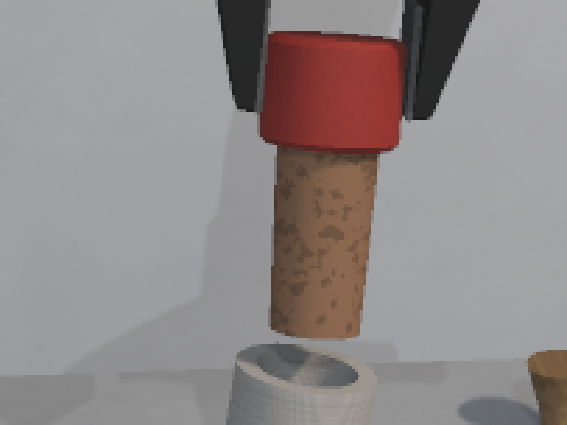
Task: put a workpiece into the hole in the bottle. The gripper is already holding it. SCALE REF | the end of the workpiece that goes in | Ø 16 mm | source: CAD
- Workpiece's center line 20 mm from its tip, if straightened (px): [333, 208]
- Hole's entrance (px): [306, 368]
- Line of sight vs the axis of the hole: 71 degrees
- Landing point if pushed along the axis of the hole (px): [308, 368]
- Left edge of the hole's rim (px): [255, 359]

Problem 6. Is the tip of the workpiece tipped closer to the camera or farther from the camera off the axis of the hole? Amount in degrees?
5 degrees closer
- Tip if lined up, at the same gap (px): [312, 329]
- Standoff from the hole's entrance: 0.66 cm
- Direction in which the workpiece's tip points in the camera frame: [-0.07, 0.99, 0.11]
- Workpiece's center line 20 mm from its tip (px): [323, 205]
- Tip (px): [314, 329]

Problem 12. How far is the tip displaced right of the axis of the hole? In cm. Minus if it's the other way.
0.03
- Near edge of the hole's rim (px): [304, 385]

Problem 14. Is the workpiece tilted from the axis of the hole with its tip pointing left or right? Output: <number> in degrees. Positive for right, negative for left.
5

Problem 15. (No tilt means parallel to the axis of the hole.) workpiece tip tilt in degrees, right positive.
5
